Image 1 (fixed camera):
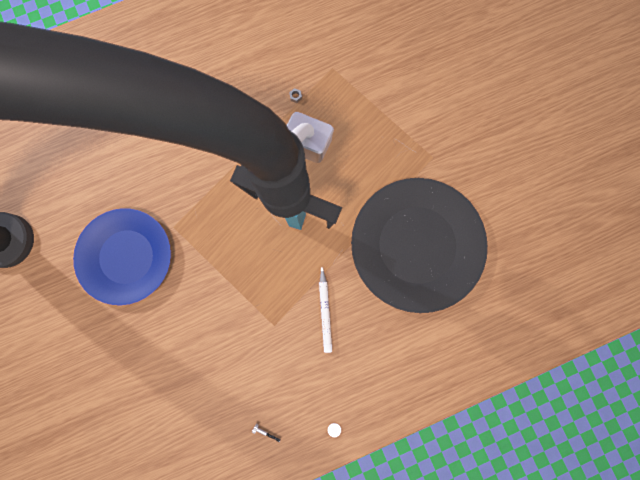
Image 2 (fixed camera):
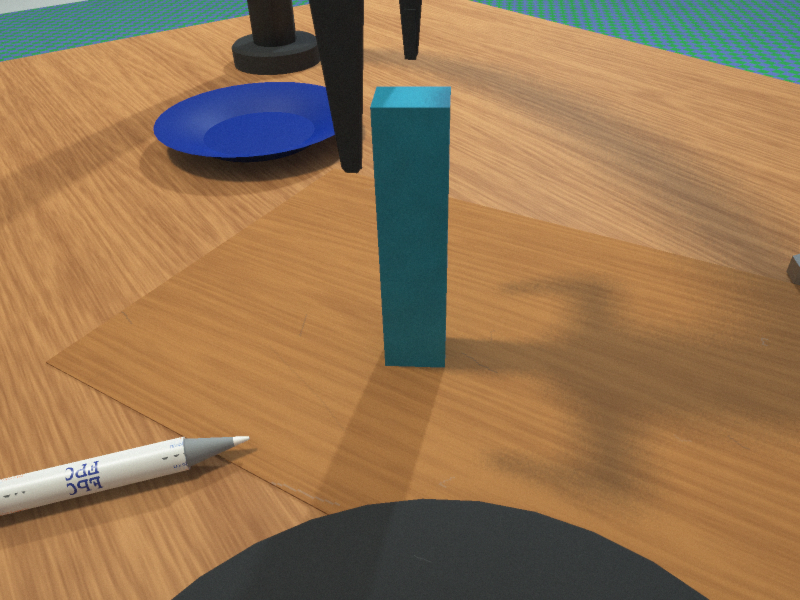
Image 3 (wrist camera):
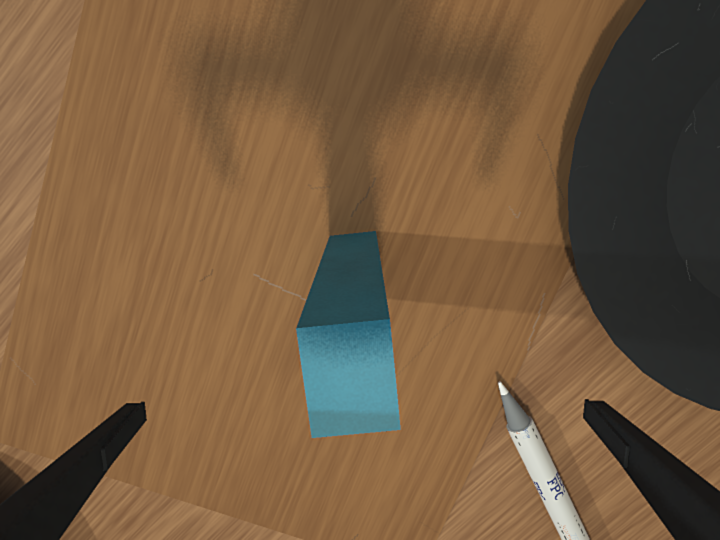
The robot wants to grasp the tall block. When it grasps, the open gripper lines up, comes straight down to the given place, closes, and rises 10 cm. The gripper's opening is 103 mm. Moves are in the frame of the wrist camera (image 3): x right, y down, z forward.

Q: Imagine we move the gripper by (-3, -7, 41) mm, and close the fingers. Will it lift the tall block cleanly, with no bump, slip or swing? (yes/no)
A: yes

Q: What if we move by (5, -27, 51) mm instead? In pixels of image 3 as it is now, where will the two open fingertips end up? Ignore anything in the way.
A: (225, 289) and (532, 287)

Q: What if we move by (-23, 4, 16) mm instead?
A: (84, 409) and (470, 406)
